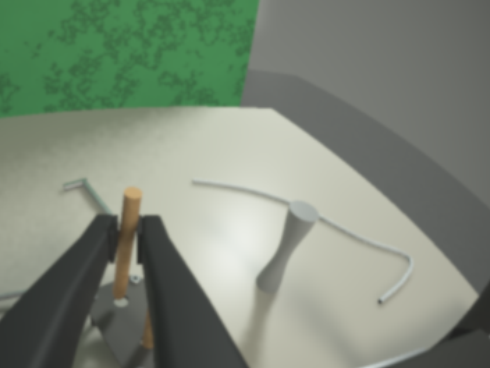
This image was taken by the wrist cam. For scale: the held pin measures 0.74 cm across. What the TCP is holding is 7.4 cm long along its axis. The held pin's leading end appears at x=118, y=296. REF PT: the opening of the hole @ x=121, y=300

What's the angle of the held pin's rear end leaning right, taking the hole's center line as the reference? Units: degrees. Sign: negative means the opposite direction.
3
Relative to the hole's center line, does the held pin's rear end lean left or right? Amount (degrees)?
Right, 3°
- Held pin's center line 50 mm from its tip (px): x=127, y=234
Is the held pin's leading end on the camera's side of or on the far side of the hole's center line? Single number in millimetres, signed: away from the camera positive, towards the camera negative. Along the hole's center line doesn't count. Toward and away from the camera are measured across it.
-2.2
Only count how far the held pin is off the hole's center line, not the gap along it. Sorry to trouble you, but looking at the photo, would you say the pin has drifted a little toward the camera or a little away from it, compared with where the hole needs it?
toward
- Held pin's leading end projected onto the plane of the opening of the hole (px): x=118, y=303
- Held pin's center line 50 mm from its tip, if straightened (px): x=120, y=232
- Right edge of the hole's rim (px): x=128, y=300
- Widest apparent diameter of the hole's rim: 15 px
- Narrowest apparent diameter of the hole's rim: 12 px
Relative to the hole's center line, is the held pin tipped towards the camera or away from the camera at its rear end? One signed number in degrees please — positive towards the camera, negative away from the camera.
1
